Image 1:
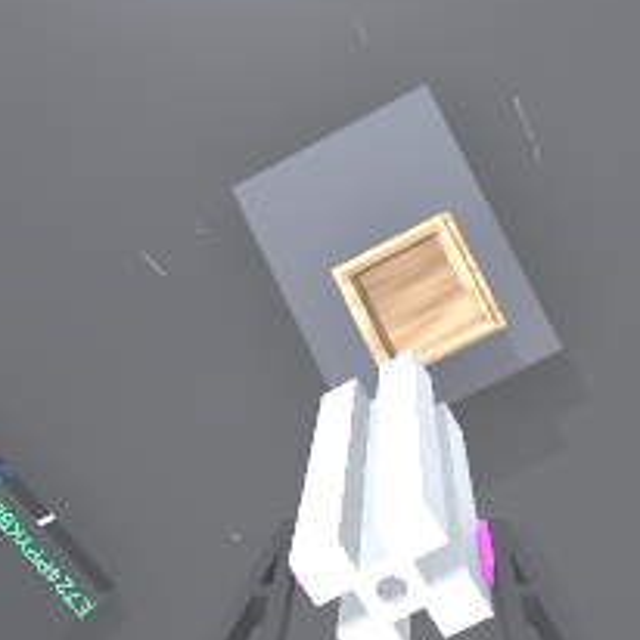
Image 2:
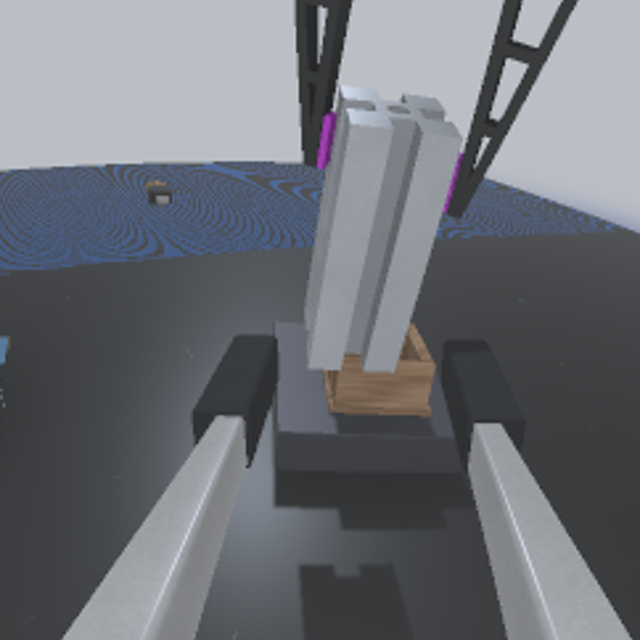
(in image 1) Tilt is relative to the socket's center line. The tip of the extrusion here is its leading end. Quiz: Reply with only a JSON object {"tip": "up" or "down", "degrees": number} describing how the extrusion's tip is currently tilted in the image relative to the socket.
{"tip": "up", "degrees": 15.3}
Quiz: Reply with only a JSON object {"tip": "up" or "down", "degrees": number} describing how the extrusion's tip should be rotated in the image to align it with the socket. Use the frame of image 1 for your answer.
{"tip": "down", "degrees": 15.3}
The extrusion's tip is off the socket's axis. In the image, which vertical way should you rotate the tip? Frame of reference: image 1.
Down
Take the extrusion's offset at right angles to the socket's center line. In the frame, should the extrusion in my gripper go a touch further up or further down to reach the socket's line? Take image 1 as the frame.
up
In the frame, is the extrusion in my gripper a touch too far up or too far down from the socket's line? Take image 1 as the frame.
down
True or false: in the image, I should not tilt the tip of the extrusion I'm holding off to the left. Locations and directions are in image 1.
True
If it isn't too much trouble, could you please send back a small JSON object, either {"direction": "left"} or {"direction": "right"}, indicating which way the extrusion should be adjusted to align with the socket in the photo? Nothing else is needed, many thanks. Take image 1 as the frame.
{"direction": "right"}
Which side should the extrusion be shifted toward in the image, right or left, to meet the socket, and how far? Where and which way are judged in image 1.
Right, 4.3 mm
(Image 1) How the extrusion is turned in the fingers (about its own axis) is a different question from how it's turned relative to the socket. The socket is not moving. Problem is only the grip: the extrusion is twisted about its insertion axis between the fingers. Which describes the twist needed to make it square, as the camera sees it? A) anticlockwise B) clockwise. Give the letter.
B
